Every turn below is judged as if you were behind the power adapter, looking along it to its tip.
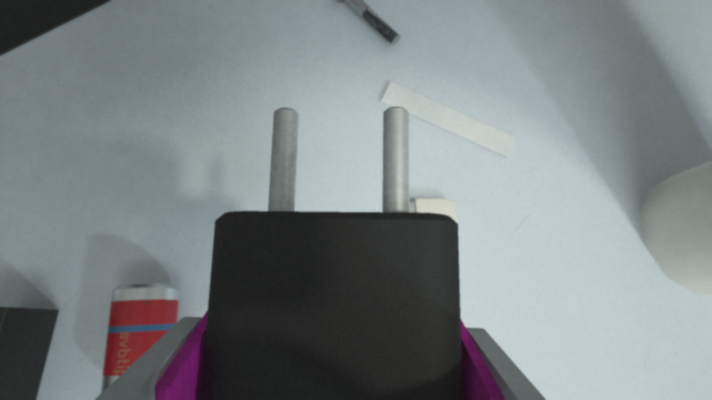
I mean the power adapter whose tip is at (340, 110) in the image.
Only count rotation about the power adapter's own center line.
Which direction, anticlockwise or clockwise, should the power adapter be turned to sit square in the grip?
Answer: clockwise

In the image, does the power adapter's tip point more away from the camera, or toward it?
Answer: away
